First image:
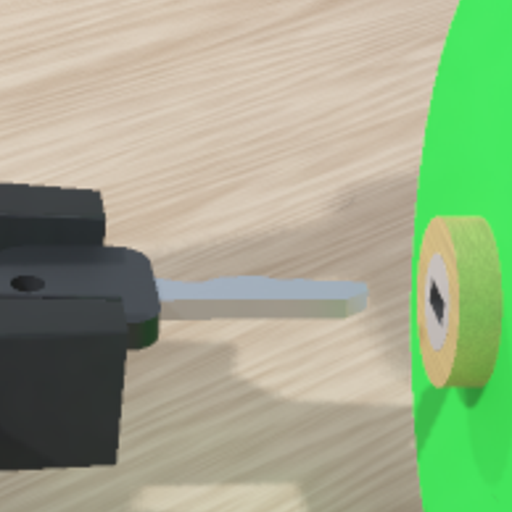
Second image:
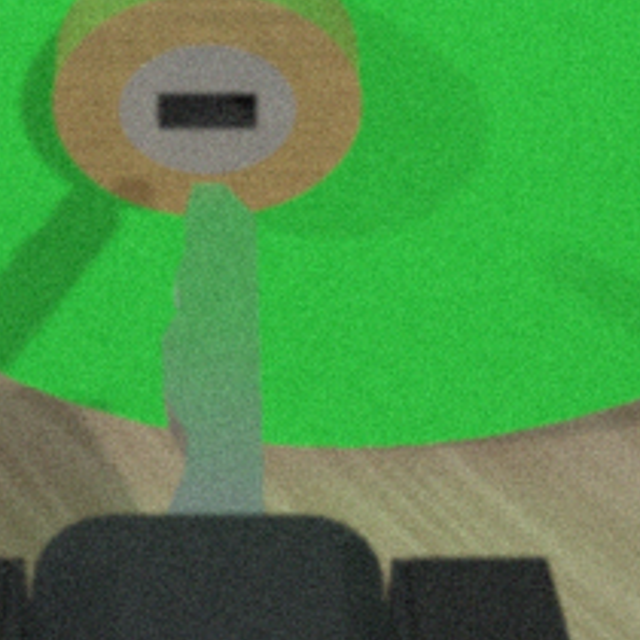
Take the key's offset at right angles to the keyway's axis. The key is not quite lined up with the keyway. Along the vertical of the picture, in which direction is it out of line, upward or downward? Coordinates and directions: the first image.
Upward
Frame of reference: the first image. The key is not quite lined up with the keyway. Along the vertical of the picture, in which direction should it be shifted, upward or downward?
Downward
